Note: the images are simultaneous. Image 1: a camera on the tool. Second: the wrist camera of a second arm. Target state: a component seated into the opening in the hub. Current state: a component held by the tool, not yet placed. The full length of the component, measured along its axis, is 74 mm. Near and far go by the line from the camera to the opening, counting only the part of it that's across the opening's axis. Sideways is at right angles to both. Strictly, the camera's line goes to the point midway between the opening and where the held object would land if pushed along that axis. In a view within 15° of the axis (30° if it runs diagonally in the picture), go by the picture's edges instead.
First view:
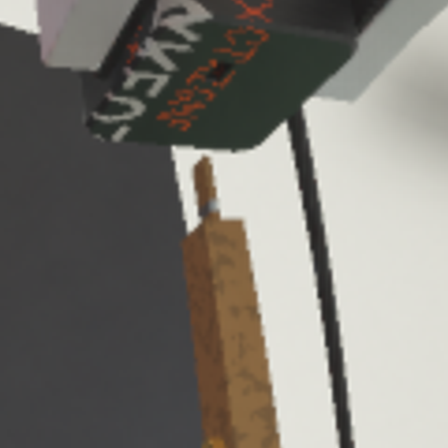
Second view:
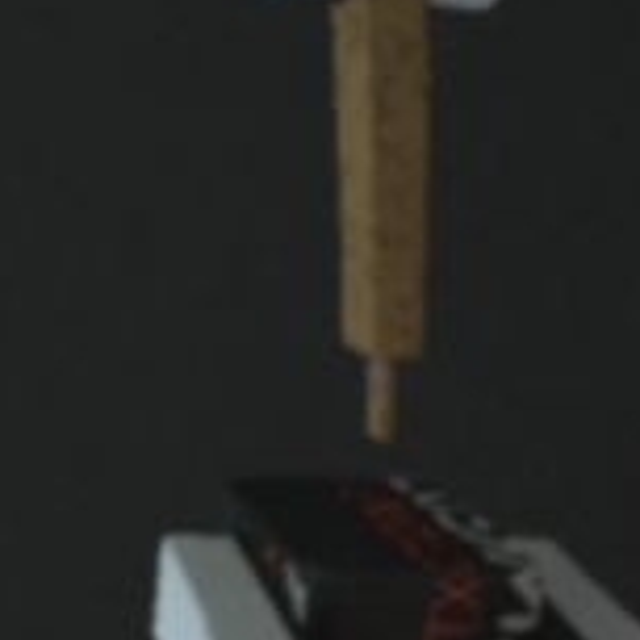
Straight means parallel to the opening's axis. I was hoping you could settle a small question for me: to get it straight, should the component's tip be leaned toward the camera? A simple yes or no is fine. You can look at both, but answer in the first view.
No
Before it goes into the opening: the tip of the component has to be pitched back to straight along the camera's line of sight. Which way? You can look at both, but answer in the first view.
Away from the lens
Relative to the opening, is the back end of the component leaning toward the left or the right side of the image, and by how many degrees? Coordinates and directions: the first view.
Toward the right side, 3 degrees
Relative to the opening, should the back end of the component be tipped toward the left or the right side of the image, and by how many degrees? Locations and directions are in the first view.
Toward the left side, 3 degrees
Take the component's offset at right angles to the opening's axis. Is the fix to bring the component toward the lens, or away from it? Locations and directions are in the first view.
Toward the lens, 8 mm.
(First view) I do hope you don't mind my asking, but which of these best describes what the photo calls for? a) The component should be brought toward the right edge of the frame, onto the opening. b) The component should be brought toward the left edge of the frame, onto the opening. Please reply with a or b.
a
